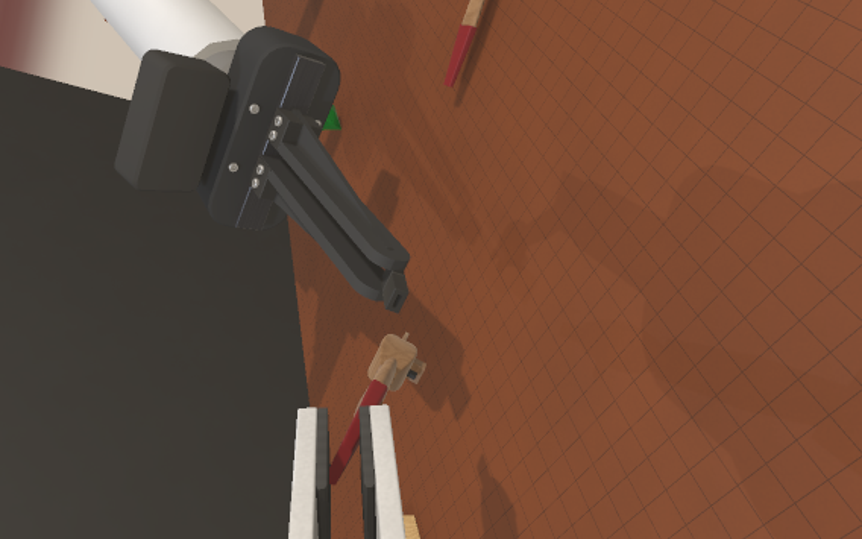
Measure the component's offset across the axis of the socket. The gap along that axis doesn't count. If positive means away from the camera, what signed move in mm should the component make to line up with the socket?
-2 mm

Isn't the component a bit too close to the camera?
No

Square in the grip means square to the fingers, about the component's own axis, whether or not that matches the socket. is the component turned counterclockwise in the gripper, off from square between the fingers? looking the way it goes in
no

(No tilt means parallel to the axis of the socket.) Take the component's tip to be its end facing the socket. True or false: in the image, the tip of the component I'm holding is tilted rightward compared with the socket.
True

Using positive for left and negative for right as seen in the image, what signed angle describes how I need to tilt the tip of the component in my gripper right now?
9°

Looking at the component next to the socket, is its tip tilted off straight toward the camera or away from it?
Its tip is tilted off away from the camera.
